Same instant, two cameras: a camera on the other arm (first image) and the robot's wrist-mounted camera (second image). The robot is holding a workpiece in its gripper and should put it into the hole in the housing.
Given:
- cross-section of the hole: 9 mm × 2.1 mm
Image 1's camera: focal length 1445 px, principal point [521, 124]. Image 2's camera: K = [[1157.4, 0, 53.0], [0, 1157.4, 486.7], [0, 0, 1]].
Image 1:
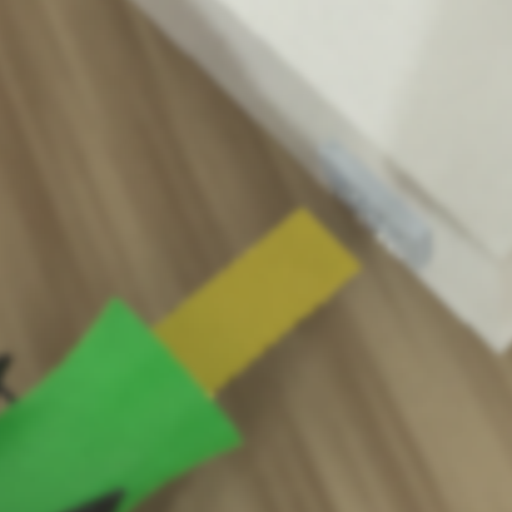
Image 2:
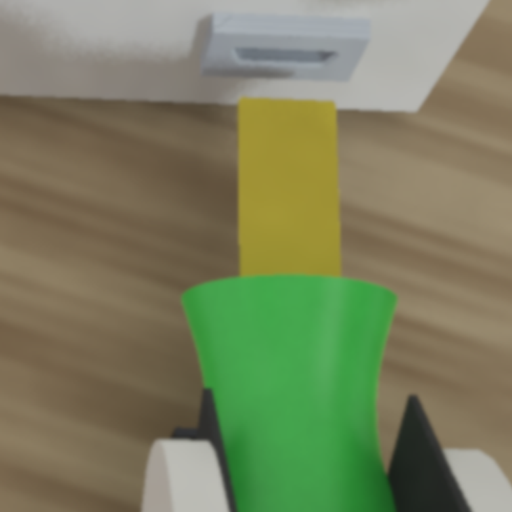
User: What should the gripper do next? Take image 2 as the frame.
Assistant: It's lined up and straight, so slide it straight in.
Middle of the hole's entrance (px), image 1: [368, 210]
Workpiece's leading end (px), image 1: [332, 240]
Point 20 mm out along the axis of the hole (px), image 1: [202, 347]
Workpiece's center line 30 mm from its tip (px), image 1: [69, 458]
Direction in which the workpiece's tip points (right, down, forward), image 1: [0.71, -0.60, 0.37]
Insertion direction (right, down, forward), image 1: [0.71, -0.60, 0.37]
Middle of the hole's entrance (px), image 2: [283, 58]
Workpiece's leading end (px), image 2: [285, 103]
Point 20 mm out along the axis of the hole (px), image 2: [287, 268]
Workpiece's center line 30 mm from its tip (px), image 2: [291, 432]
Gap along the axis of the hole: 4.5 mm
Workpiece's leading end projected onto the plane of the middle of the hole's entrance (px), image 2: [284, 57]
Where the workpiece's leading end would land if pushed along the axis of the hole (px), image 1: [368, 210]
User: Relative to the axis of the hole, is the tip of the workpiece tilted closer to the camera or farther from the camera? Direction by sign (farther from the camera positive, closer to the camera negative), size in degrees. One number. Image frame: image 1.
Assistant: 0
